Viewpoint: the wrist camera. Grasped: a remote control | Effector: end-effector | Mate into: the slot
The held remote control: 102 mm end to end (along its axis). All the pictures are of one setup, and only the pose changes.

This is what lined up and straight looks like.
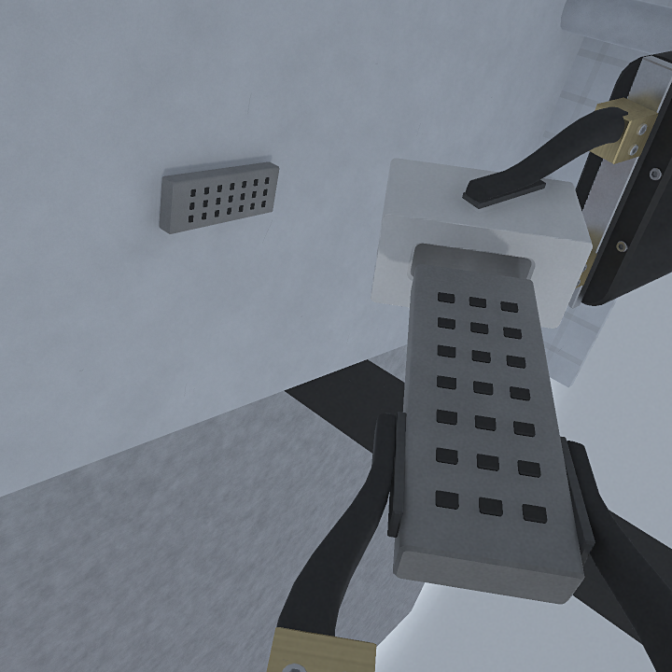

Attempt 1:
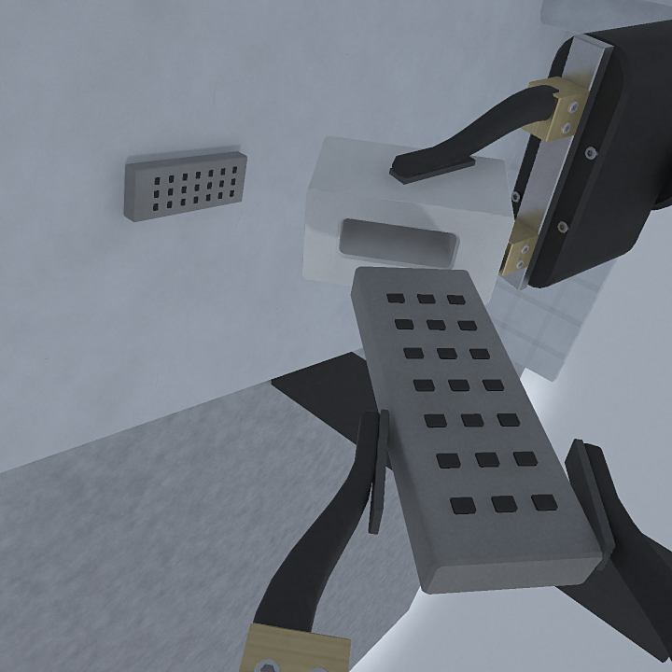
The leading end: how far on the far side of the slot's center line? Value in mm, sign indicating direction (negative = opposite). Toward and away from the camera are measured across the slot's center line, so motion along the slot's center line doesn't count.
4.8
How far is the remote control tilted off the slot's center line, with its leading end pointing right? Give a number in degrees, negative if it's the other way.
-14.9
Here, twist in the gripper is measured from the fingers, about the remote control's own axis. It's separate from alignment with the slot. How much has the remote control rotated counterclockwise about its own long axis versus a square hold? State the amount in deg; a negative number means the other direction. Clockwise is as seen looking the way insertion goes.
-3.0
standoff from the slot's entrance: 14.5 mm

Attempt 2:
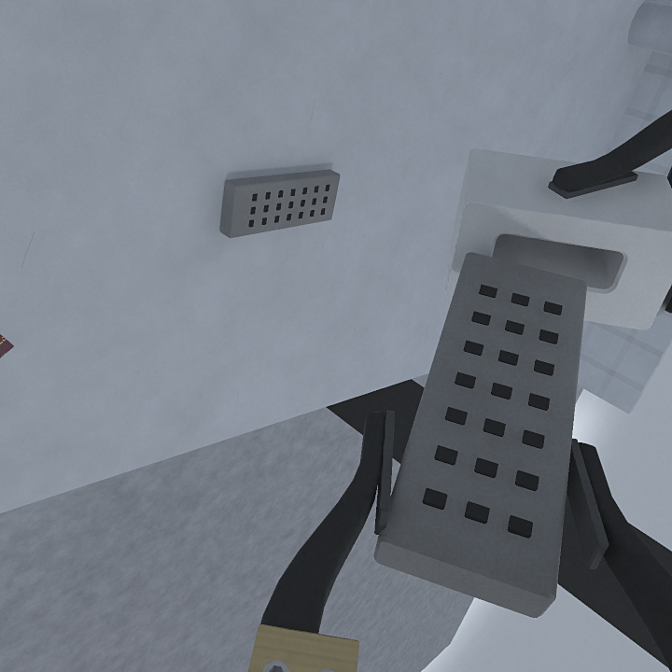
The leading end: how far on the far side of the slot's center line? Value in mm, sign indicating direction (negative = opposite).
1.6
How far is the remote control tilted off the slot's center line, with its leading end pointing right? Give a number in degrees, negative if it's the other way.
8.8
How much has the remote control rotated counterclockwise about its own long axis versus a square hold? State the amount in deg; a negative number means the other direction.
0.9
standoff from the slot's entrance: 5.2 mm

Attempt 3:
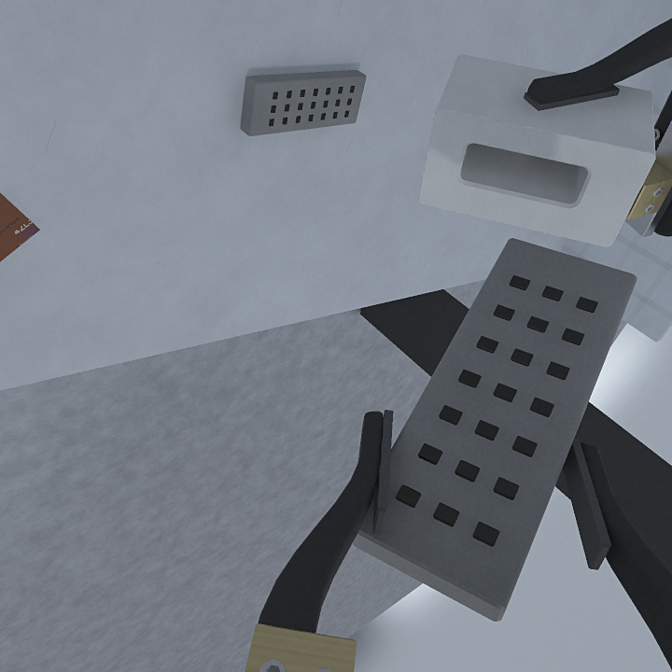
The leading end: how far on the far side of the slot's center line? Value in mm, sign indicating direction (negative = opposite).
11.4
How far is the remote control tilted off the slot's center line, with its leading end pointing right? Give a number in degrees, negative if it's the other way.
13.7
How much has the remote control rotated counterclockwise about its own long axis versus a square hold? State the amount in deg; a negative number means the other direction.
10.2
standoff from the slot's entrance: 31.1 mm

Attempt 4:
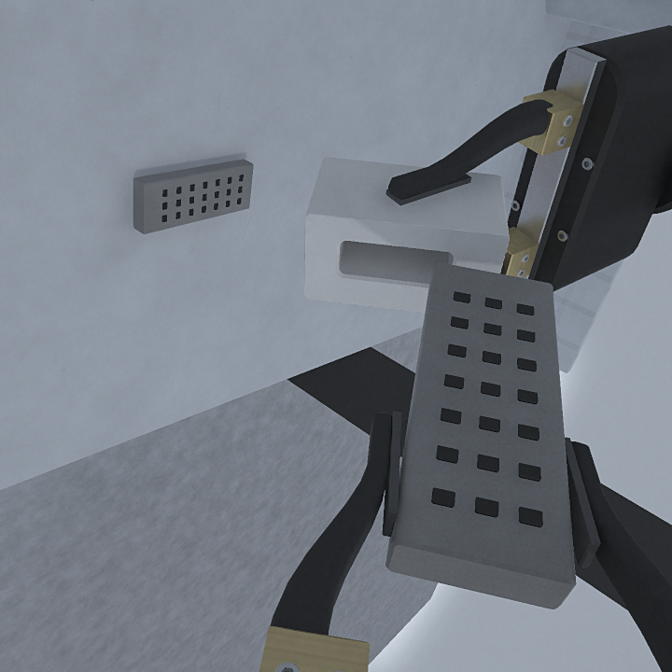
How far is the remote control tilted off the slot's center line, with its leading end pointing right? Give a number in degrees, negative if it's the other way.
4.2
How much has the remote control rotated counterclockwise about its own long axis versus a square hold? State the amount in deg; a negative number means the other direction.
0.0
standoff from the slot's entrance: 12.0 mm

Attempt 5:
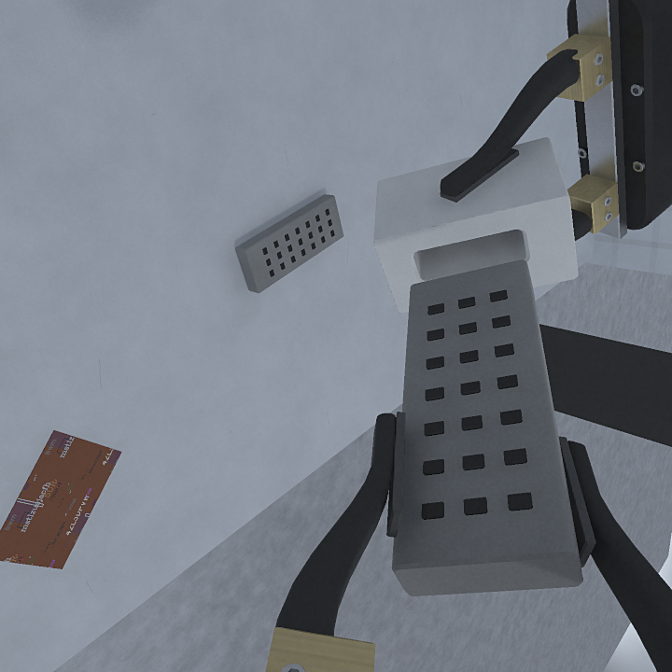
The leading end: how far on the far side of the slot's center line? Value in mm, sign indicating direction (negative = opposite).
-7.1
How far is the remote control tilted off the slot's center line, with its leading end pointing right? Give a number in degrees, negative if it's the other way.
1.9
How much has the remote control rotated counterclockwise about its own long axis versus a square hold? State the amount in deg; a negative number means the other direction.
26.1
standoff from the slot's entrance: 24.4 mm

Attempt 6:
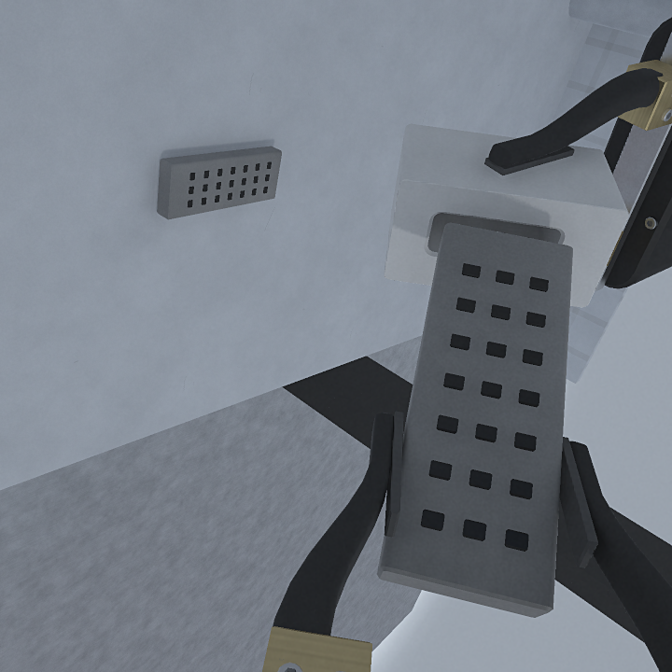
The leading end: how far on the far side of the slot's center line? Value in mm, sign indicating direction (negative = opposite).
-1.2
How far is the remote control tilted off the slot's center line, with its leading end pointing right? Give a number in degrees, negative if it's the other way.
10.5
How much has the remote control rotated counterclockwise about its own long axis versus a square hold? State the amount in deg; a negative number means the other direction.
0.7
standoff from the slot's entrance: 4.7 mm

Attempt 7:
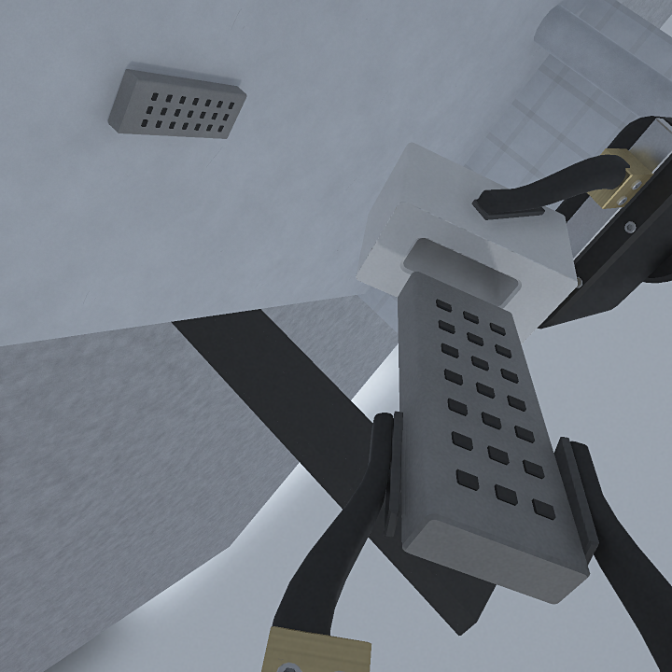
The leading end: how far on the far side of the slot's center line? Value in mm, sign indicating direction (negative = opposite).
3.7
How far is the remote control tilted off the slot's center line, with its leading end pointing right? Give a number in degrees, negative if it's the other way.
-5.5
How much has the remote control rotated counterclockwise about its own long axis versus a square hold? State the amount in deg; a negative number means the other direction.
-18.4
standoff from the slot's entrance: 12.1 mm
